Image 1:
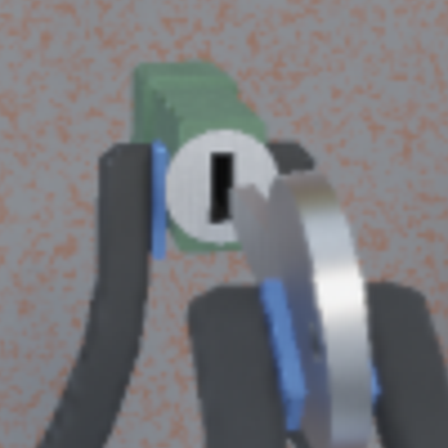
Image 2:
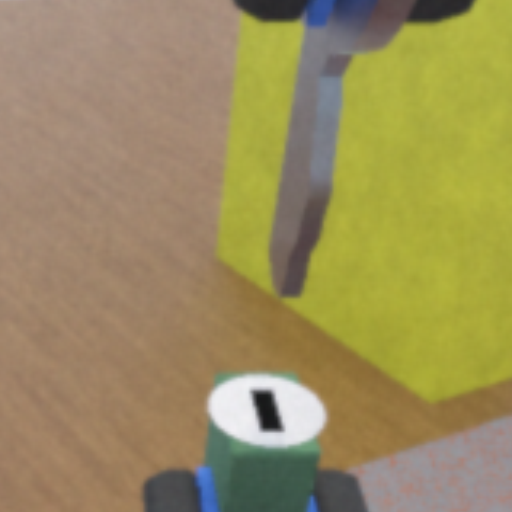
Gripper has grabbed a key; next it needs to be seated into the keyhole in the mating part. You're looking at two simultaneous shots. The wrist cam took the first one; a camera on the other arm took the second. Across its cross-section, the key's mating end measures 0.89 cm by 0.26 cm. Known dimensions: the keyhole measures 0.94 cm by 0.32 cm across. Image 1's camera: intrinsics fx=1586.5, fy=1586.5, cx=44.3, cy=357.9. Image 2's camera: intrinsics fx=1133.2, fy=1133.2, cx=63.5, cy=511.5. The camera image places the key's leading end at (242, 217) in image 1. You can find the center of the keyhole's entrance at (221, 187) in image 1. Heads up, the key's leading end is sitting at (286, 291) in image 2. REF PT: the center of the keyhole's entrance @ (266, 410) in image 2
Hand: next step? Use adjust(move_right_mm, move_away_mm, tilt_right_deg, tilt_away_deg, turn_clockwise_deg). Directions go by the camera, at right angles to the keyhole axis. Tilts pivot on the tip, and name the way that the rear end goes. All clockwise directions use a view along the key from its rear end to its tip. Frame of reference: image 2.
adjust(0.2, 0.1, 0, 0, 8)
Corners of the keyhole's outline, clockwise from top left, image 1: (210, 151), (235, 151), (232, 222), (209, 223)
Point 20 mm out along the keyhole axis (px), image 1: (247, 220)
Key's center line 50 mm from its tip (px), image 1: (334, 337)
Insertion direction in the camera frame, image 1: [-0.04, -0.30, 0.95]
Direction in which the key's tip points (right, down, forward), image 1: [-0.04, -0.30, 0.95]
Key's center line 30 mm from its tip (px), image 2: (332, 33)
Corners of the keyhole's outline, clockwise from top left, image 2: (248, 388), (272, 388), (285, 432), (260, 432)
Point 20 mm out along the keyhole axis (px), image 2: (291, 274)
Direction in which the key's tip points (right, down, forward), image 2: [-0.02, 0.74, 0.68]
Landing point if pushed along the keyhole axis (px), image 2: (265, 410)
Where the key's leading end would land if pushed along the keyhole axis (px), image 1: (220, 187)
